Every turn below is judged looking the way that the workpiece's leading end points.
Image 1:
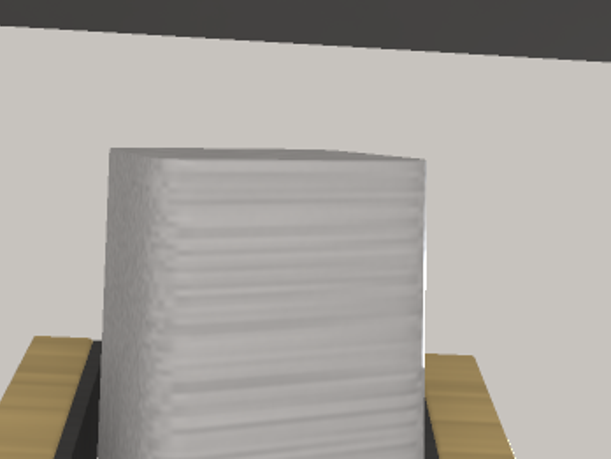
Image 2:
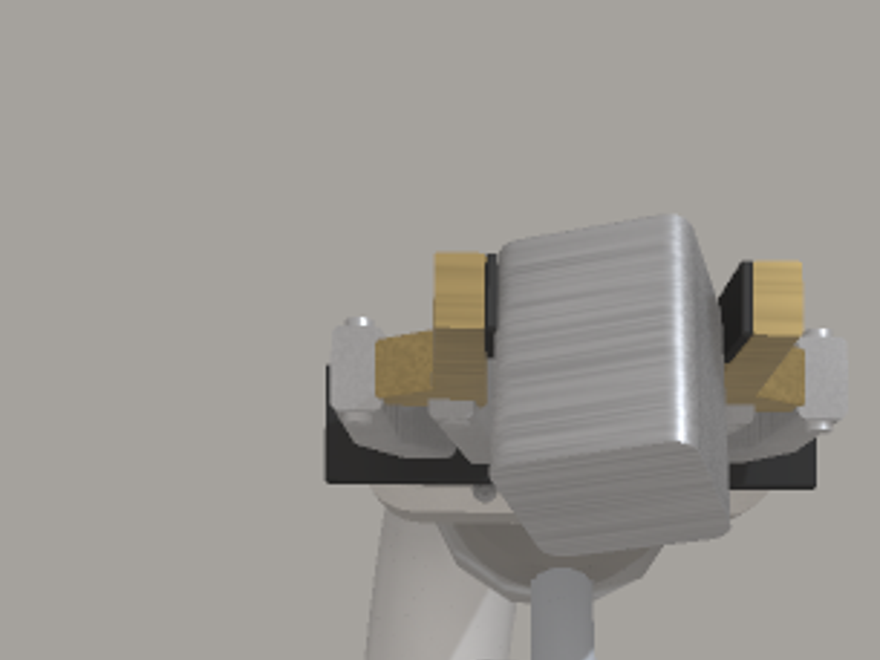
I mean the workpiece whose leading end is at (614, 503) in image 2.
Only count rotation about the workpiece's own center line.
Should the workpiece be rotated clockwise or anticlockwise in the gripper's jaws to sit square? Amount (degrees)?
19° anticlockwise
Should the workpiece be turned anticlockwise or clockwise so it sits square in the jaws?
Anticlockwise
